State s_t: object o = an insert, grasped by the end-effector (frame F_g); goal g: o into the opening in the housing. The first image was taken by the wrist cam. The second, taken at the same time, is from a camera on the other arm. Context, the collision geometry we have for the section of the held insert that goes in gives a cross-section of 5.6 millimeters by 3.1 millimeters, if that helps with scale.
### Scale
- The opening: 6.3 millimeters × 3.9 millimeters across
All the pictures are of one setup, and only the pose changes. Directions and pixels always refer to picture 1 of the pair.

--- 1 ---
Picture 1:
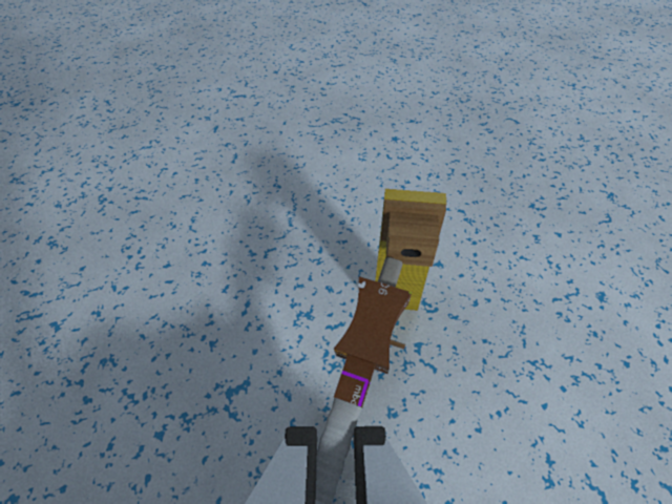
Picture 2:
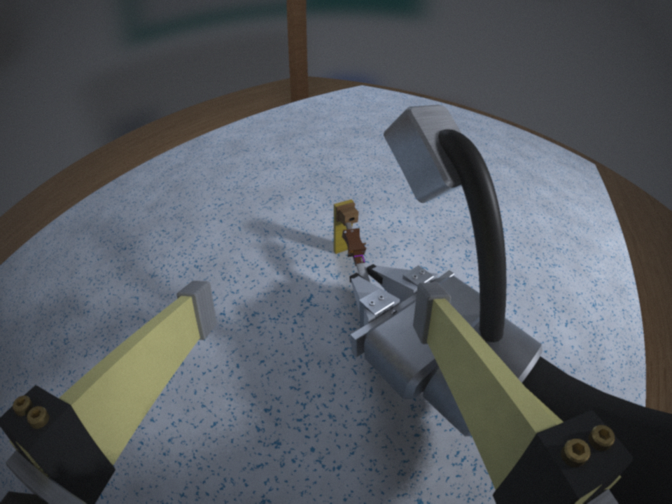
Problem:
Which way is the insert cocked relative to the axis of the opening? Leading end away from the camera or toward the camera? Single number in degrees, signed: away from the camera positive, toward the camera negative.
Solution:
-14
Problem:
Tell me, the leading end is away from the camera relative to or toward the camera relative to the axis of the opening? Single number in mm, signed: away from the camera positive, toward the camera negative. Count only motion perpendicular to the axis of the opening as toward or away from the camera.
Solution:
+1.5
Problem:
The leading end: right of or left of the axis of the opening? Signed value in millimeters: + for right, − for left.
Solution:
-5.1
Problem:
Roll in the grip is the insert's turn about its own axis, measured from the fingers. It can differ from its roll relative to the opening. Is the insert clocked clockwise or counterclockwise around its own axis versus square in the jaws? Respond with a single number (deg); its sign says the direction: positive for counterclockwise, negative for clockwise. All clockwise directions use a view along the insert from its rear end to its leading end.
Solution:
+4
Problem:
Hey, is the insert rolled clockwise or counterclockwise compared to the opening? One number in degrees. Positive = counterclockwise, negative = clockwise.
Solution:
0
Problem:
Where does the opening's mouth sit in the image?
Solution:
(411, 253)
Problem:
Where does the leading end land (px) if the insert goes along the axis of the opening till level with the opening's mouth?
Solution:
(394, 255)
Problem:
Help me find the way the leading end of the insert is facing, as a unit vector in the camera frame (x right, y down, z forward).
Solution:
[0.34, -0.86, 0.38]

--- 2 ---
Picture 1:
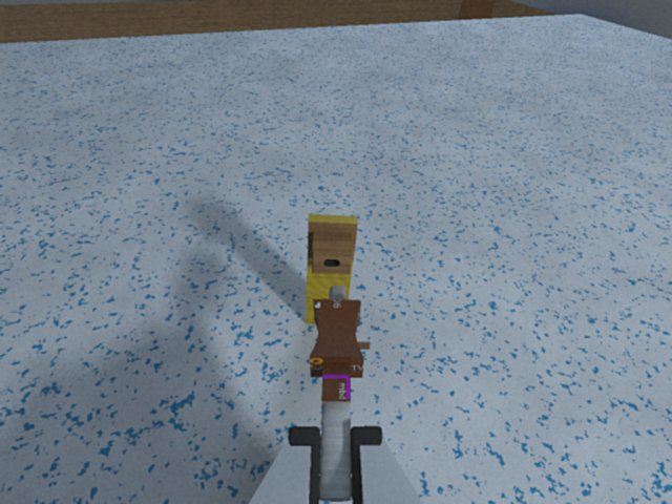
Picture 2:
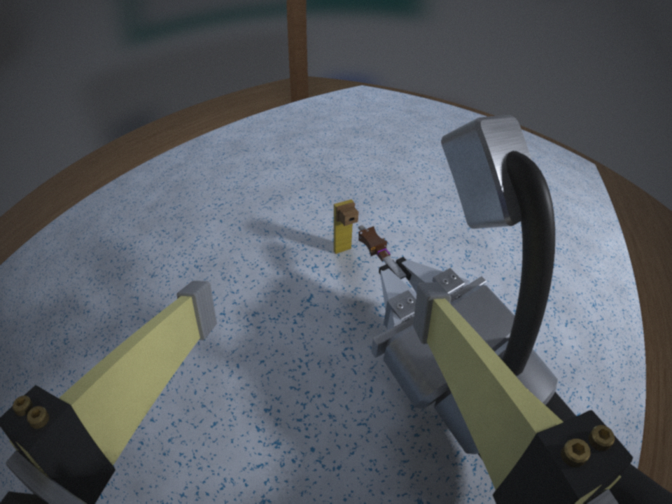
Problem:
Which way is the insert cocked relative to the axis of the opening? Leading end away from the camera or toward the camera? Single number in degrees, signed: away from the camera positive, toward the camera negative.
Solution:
0
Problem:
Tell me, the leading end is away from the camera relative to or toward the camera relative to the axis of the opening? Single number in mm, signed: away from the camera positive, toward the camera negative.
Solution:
+0.3
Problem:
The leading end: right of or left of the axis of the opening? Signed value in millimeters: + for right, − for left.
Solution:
+2.0
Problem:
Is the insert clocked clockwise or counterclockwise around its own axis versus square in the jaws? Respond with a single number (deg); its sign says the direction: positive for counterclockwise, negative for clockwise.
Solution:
0
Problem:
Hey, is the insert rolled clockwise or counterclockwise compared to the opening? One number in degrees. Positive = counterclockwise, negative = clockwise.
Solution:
+4
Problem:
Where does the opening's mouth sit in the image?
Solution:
(331, 263)
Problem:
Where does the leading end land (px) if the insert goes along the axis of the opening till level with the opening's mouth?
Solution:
(337, 263)
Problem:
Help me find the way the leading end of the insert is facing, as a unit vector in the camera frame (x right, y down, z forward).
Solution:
[0.01, -0.66, 0.75]

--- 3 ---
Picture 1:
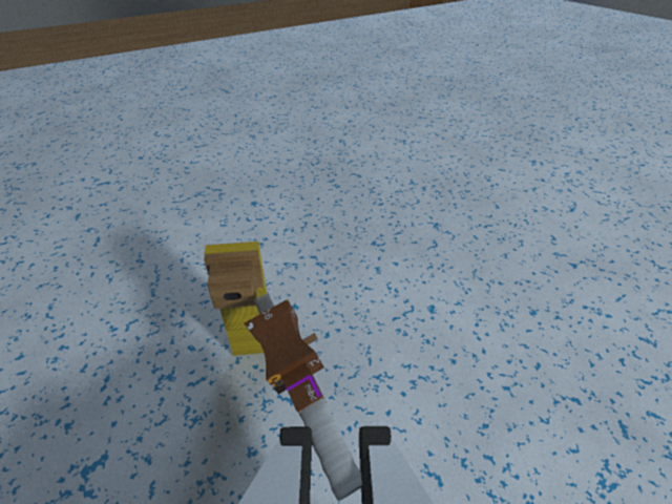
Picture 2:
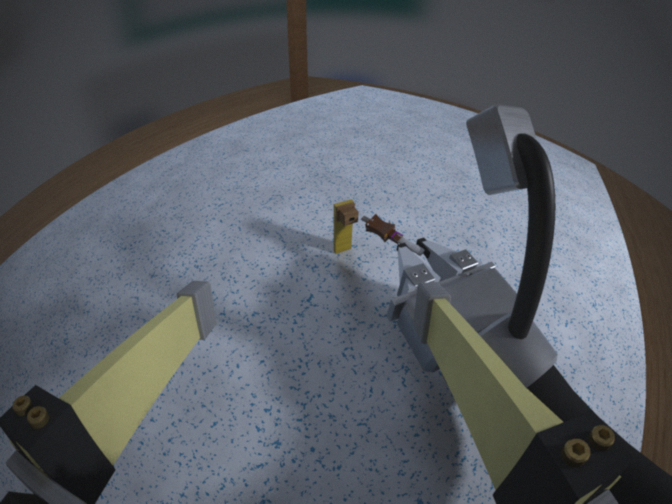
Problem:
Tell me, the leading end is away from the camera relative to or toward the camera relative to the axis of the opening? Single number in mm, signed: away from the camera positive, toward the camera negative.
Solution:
-2.2
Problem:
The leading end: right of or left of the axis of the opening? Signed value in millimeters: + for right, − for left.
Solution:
+10.0
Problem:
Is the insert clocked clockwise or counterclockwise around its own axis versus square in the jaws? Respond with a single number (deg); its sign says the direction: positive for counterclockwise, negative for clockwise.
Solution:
+15
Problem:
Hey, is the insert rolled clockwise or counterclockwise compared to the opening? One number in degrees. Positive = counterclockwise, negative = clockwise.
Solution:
+15
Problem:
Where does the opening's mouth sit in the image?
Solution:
(232, 296)
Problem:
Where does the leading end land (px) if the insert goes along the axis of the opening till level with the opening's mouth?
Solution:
(262, 293)
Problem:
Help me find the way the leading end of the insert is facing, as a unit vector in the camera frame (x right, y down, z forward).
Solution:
[-0.43, -0.60, 0.68]

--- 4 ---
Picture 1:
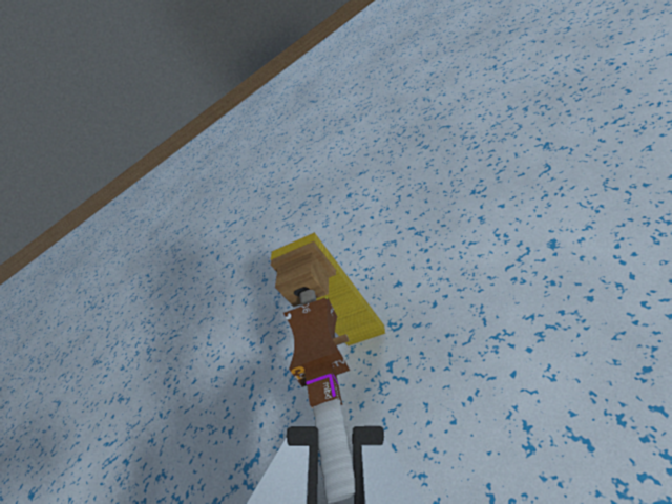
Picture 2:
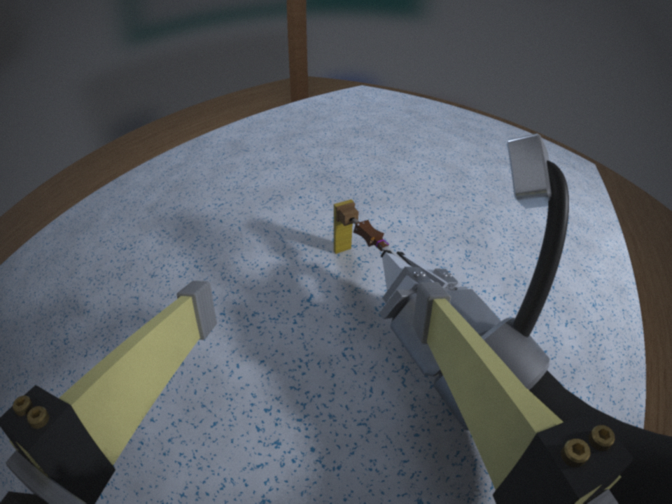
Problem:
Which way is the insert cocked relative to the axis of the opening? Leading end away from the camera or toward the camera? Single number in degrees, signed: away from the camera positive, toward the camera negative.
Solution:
+3
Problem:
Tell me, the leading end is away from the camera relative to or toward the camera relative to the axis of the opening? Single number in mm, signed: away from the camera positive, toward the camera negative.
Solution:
-0.3
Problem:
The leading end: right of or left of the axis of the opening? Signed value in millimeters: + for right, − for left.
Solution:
+2.0
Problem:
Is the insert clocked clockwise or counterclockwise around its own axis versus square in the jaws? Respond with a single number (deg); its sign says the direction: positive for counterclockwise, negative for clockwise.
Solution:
+18
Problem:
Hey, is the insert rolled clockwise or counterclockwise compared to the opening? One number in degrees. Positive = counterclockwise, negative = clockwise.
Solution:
-11
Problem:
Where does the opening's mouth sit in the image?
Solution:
(301, 291)
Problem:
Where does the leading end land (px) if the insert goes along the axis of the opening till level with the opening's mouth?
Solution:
(307, 291)
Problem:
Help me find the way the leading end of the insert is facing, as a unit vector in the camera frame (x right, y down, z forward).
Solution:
[-0.17, -0.62, 0.76]

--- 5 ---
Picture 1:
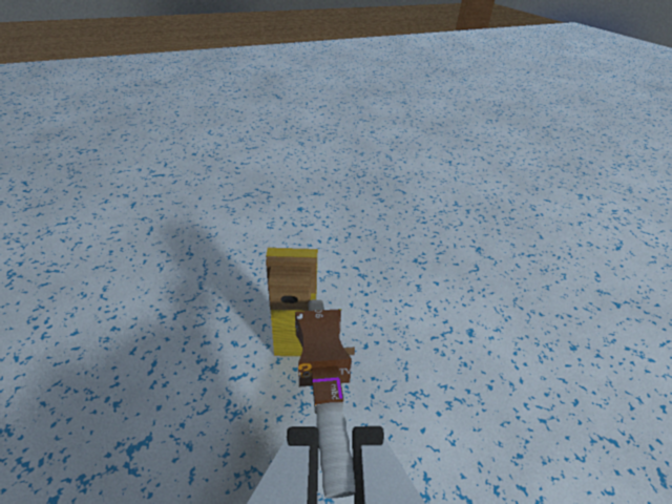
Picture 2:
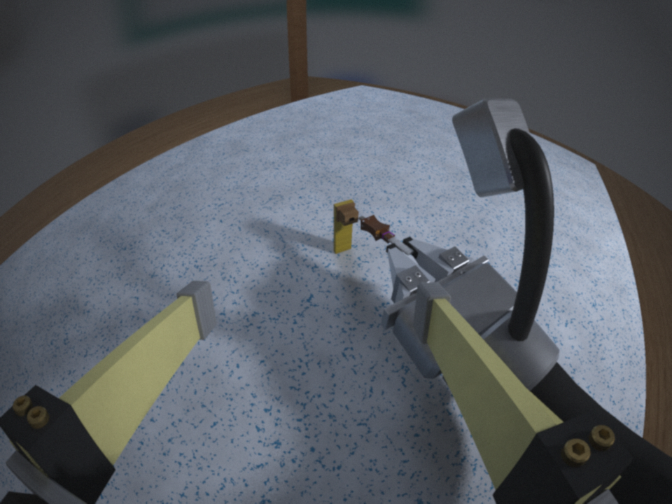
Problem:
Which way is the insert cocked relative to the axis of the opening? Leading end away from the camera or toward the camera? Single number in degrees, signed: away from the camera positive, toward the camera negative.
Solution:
+7
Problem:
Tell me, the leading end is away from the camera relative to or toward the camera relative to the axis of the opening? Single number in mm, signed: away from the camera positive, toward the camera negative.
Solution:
+0.3
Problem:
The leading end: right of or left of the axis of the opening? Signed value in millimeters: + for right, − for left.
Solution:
+9.5
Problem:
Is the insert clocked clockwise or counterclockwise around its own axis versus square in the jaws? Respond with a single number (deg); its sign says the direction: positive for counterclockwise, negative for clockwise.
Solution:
-2
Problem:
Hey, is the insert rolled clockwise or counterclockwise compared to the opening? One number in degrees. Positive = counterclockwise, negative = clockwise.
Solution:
+1
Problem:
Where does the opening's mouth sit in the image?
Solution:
(289, 299)
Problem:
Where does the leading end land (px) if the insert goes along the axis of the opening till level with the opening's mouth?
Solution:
(315, 301)
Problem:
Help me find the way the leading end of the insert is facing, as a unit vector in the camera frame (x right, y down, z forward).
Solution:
[-0.13, -0.55, 0.83]

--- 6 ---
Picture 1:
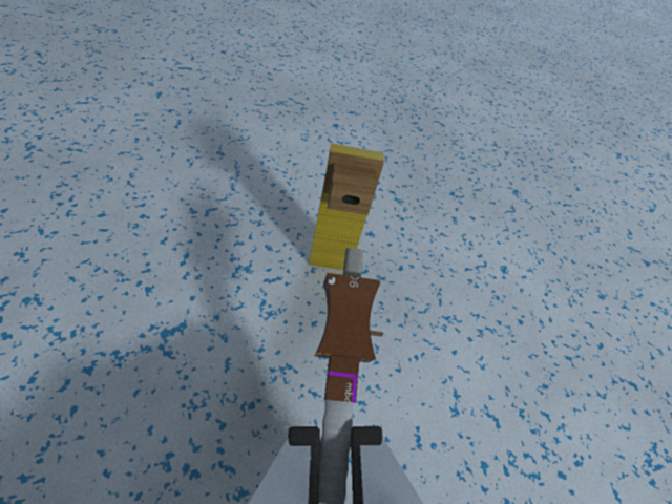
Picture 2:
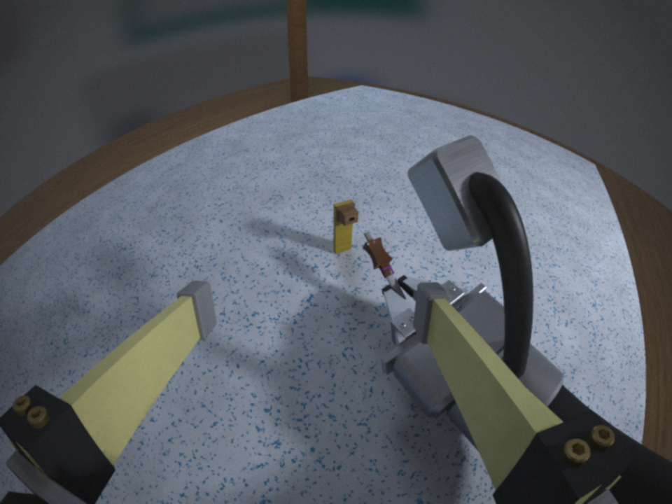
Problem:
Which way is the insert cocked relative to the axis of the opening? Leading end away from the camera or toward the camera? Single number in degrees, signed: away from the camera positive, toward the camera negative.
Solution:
-21
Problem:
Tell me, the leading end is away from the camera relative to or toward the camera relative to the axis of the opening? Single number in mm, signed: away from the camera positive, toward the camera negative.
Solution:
-0.2
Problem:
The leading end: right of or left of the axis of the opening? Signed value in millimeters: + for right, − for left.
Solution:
+1.9
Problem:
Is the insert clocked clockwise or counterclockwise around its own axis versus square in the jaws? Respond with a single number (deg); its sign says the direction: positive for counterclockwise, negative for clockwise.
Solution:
-8
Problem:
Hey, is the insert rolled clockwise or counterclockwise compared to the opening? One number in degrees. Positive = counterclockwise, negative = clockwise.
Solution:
0
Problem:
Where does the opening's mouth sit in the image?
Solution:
(351, 199)
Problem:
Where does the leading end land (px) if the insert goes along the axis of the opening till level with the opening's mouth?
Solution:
(356, 199)
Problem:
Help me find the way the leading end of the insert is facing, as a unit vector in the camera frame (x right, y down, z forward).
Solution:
[0.11, -0.93, 0.35]
